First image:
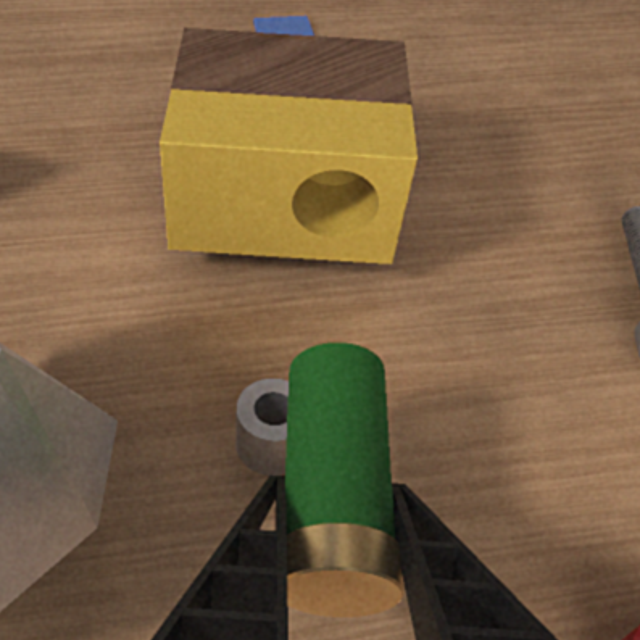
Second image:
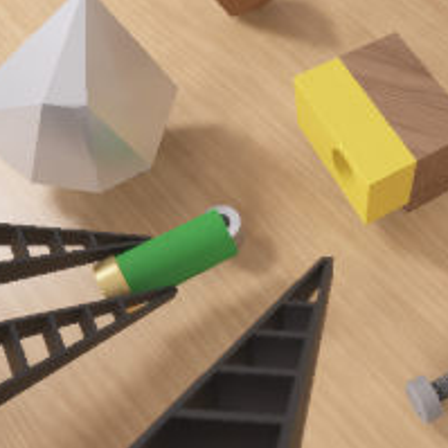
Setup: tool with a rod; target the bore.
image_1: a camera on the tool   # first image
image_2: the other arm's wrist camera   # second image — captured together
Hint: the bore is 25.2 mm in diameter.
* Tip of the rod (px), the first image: [336, 372]
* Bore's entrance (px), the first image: [335, 205]
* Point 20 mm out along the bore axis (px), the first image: [335, 253]
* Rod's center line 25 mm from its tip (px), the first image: [337, 462]
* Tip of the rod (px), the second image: [226, 231]
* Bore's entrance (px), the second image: [344, 172]
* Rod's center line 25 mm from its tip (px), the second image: [173, 258]
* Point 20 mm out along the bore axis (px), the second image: [307, 190]
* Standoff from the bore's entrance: 61.0 mm
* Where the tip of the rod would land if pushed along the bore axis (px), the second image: [344, 172]
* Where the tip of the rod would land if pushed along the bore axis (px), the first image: [335, 205]
